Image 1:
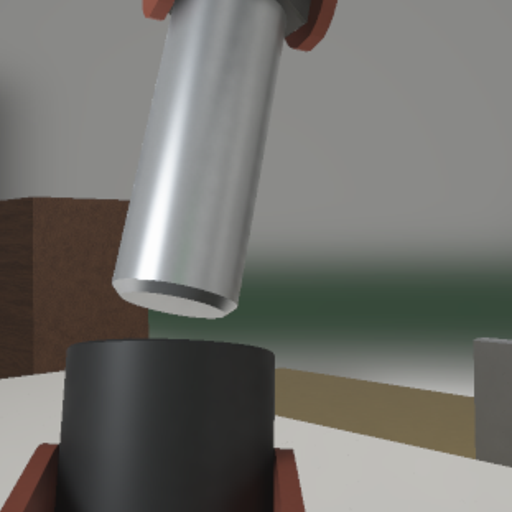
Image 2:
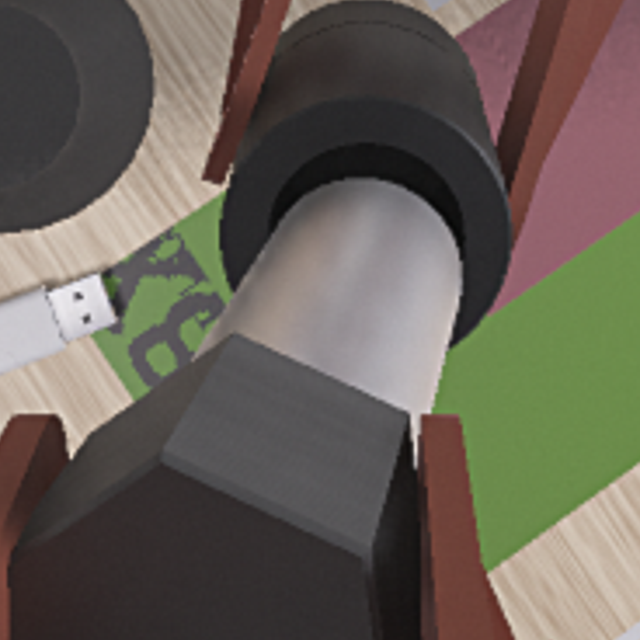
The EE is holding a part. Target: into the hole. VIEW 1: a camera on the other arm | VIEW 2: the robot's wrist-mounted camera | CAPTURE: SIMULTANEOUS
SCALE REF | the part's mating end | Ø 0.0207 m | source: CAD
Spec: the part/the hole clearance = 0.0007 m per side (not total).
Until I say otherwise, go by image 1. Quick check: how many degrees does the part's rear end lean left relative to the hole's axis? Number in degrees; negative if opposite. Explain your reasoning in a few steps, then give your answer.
Tip at (172, 305)
50 mm back along its center line: (226, 34)
If it were straight, that would be at (184, 28)
The difference has a component of 42.2 px right
At about 5.59 px/mm, that's 42.2 / 5.59 = 7.5 mm
Its rear end leans asin(7.5 / 50) = 9° that way, so its tip points left
=> -9
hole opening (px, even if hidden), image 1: (172, 351)
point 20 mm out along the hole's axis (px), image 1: (177, 230)
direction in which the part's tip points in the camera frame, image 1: [-0.17, 0.95, -0.27]
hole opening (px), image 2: (366, 238)
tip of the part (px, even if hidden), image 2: (366, 268)
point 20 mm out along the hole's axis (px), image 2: (366, 311)
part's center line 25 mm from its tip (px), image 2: (327, 358)
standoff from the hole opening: 7.4 mm
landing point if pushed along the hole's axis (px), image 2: (366, 243)
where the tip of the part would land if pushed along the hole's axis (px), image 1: (170, 351)
